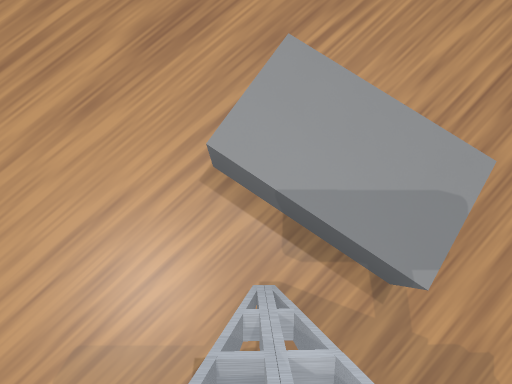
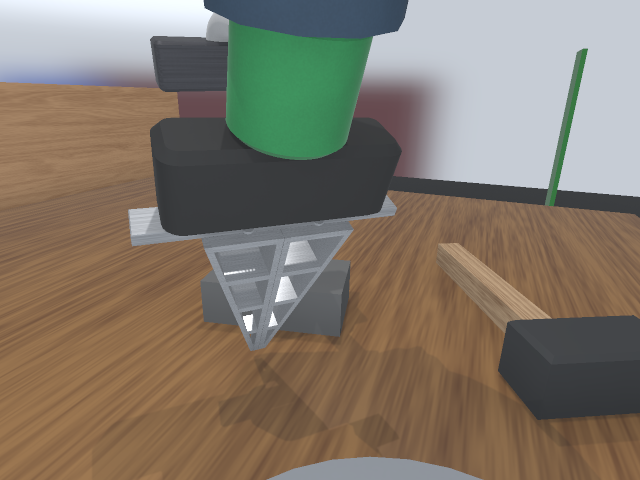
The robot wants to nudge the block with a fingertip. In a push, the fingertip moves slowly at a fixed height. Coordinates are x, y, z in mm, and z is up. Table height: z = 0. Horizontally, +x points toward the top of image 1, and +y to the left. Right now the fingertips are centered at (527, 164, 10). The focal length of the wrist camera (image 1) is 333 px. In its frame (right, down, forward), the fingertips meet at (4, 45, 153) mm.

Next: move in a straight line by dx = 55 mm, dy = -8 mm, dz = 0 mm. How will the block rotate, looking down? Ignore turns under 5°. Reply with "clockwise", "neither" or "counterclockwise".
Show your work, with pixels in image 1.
The push goes from (263, 290) to (280, 175).
In image 1, it goes mostly up.
The center of mass is at (341, 164). Projected to the push's height, it's at (336, 168).
The push's line passes left of the center of mass.
Pushing up, left of the center of mass, turns it clockwise.
Answer: clockwise
